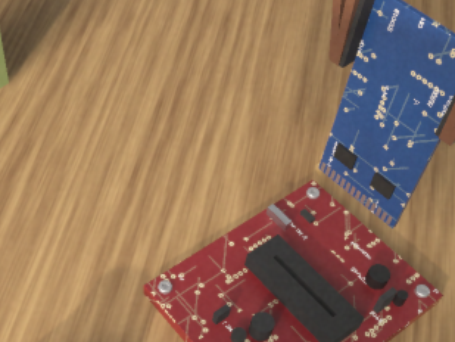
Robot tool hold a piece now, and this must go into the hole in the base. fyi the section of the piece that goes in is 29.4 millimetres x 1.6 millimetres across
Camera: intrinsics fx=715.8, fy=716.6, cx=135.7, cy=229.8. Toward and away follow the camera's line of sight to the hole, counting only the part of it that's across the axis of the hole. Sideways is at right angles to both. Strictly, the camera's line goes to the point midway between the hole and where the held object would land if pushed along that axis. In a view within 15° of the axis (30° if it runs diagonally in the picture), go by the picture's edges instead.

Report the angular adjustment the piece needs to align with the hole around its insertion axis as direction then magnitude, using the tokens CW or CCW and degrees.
CW 2.2

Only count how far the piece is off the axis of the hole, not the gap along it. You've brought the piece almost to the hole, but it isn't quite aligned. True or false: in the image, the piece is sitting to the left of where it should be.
False

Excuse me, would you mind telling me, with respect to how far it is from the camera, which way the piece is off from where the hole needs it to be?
Too far from the camera
